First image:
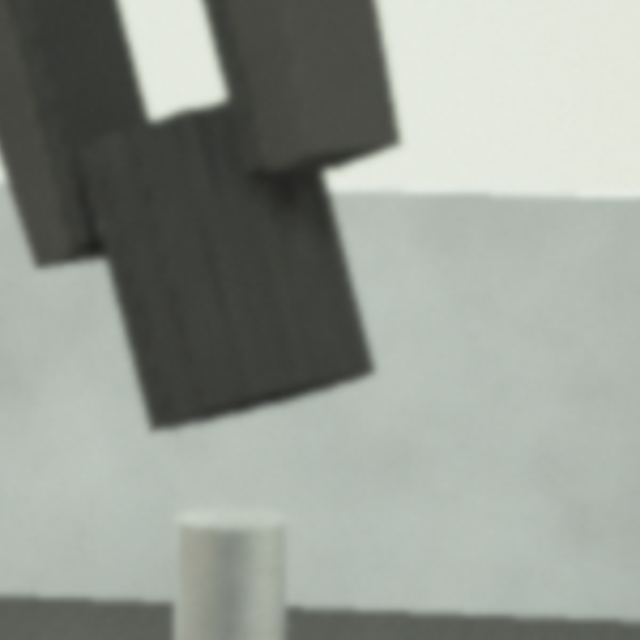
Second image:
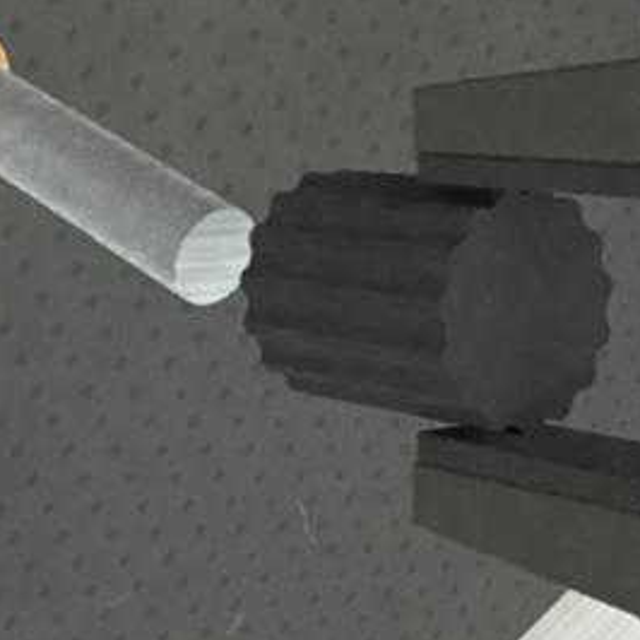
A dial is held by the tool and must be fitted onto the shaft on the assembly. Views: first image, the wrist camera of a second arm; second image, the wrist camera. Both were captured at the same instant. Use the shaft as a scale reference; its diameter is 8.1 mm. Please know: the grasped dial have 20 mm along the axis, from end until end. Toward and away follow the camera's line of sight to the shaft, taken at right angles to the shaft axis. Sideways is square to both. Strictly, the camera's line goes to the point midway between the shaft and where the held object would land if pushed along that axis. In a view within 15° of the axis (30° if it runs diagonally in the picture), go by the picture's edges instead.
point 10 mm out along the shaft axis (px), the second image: [301, 310]
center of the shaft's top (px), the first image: [231, 518]
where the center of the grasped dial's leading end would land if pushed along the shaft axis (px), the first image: [261, 509]
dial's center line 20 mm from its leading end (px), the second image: [523, 308]
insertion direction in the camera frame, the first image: [-0.02, 0.96, 0.28]
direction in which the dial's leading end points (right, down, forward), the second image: [-0.59, 0.00, 0.81]
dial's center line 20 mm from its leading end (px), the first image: [193, 133]
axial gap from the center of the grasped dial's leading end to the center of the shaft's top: 8 mm
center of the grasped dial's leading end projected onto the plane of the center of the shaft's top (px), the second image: [259, 240]
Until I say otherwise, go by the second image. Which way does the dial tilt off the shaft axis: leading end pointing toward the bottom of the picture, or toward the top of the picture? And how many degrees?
down, 16°
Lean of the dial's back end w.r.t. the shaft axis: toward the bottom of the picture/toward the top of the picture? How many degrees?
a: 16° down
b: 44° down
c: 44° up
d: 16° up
d
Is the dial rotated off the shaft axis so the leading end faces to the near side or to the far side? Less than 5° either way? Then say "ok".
far side
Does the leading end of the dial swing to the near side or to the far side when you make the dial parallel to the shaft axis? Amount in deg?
near side, 11°
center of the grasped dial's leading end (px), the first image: [262, 402]
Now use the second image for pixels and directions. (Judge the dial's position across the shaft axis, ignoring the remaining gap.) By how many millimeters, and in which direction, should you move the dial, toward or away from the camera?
3 mm toward the camera
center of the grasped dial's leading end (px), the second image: [326, 281]
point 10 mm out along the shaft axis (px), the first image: [232, 380]
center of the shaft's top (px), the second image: [216, 256]
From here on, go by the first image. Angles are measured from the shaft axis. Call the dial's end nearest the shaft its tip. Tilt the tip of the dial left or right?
Left
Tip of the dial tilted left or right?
Right
